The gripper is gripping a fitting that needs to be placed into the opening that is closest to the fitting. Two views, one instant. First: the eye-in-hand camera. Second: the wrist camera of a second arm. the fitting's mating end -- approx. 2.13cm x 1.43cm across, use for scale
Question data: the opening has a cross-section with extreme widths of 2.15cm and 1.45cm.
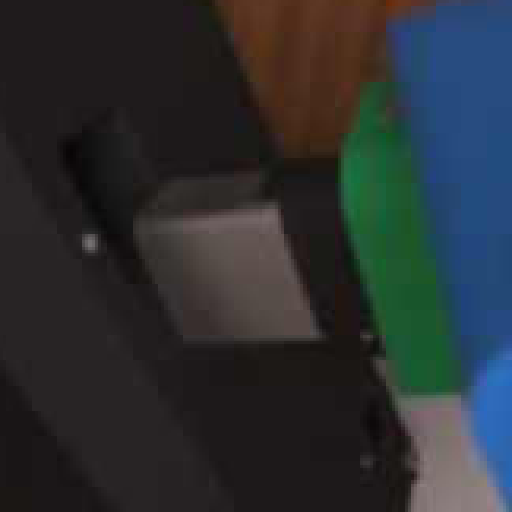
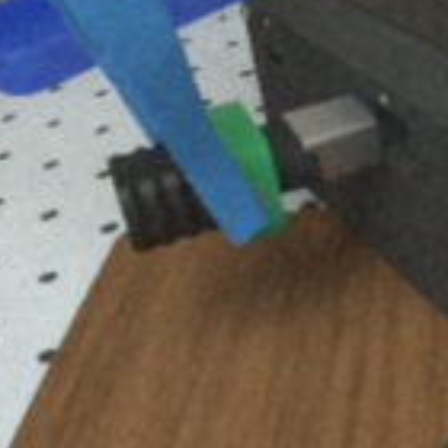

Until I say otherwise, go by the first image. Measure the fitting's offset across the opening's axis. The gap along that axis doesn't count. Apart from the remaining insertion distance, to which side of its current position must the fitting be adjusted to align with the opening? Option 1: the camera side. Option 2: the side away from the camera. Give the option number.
1
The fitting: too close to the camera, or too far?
Too far
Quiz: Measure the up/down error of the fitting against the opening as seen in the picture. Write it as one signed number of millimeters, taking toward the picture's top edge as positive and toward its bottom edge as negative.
-9.6 mm
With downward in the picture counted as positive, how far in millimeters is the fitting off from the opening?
+9.6 mm
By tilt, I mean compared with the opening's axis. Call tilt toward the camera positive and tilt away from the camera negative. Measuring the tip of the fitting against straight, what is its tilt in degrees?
+3°
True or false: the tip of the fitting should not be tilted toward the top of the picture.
True
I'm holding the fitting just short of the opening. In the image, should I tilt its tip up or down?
Down
